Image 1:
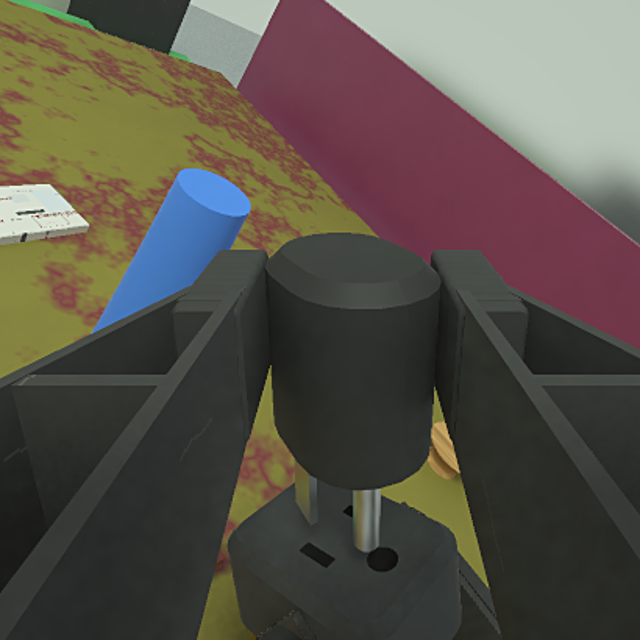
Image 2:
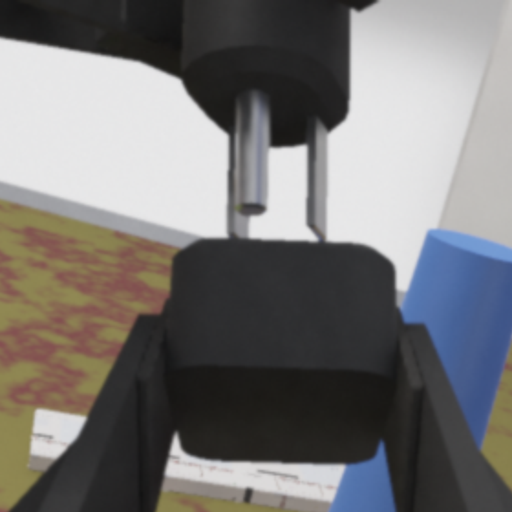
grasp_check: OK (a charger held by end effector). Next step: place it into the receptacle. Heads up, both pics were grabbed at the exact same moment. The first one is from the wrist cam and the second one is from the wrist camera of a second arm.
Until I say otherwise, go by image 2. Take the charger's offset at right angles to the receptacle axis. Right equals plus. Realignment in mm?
2.6 mm

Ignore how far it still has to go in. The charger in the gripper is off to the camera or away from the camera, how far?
To the camera, 1.0 mm.

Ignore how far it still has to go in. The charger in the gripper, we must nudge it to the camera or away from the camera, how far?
Away from the camera, 1.0 mm.

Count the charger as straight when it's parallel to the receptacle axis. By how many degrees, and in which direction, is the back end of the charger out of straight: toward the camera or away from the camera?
8°, toward the camera

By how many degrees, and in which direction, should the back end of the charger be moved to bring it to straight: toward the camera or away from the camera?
8°, away from the camera

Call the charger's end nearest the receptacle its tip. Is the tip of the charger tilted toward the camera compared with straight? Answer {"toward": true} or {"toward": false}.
{"toward": false}
